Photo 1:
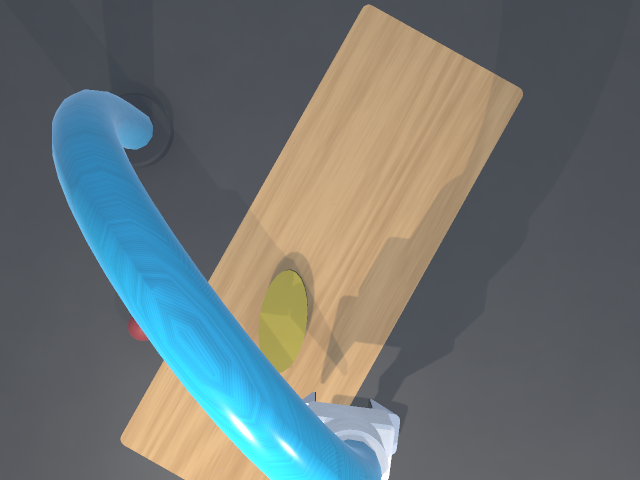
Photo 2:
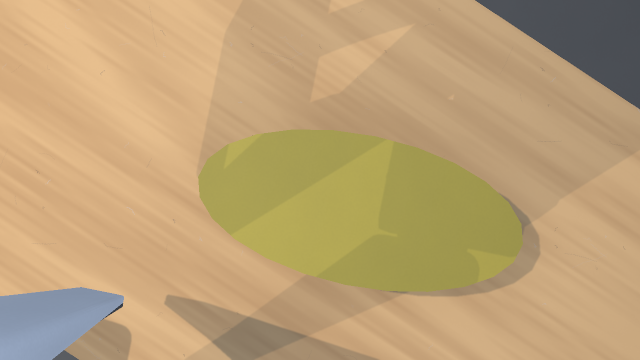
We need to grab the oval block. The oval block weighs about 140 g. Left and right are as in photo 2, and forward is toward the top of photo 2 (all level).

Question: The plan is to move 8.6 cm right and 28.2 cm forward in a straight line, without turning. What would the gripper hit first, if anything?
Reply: Nothing
